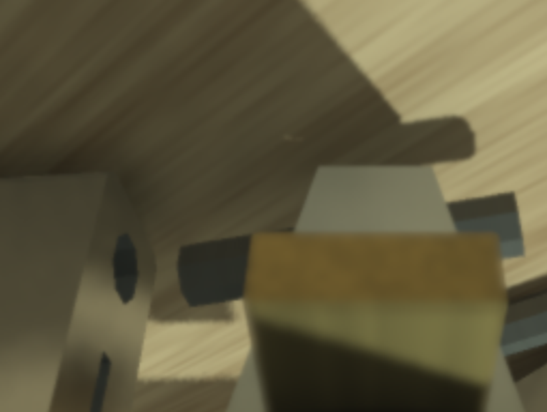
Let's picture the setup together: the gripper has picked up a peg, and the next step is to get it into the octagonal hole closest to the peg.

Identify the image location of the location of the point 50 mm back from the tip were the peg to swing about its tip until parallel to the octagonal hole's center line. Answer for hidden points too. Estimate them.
(506, 258)

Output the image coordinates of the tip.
(189, 275)

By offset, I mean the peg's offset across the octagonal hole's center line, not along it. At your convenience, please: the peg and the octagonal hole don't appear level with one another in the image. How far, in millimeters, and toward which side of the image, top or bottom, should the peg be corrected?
Toward the top, 1.7 mm

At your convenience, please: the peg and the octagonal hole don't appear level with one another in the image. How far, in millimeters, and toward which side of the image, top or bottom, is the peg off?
Toward the bottom, 1.7 mm

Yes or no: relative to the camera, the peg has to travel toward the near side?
No

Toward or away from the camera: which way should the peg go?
Away from the camera

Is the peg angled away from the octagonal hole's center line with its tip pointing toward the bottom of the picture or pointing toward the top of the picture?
down

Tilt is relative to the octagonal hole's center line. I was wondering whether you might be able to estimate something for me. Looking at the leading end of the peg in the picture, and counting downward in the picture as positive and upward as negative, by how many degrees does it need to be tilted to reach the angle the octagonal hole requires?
-6°

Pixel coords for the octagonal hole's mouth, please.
(125, 268)

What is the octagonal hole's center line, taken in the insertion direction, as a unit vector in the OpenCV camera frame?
[-1.00, 0.06, 0.04]

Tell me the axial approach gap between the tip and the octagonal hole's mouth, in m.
0.0108 m

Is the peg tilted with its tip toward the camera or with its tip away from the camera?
It's tilted 5° with its tip away from the camera.

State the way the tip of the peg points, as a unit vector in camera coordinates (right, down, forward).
[-0.98, 0.16, 0.12]
